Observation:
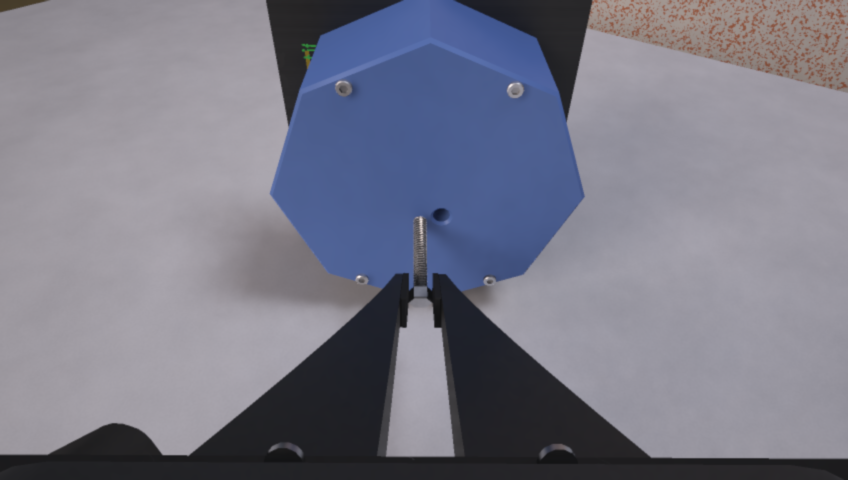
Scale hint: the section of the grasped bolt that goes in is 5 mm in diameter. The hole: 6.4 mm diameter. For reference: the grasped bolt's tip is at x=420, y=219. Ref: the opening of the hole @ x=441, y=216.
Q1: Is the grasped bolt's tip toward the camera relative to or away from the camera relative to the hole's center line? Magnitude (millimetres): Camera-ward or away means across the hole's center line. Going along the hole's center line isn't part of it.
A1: away, 0.7 mm
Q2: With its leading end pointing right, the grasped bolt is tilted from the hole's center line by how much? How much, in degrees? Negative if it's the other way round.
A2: 0
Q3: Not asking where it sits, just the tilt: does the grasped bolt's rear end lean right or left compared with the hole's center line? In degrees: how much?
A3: 0°
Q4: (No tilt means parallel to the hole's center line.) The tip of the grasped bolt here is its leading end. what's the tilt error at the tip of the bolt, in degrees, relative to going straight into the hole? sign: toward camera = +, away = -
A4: +15°
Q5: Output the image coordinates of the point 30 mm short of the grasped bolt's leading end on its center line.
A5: x=420, y=291
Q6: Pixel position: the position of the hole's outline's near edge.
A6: x=441, y=210
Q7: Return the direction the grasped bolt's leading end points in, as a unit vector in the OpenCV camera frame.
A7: [-0.01, -0.83, 0.55]
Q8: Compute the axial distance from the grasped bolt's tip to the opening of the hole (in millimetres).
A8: 0.7 mm
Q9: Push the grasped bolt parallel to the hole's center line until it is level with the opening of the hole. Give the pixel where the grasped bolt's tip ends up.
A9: x=420, y=218
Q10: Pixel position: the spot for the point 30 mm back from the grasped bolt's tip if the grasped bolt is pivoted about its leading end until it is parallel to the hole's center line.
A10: x=419, y=277
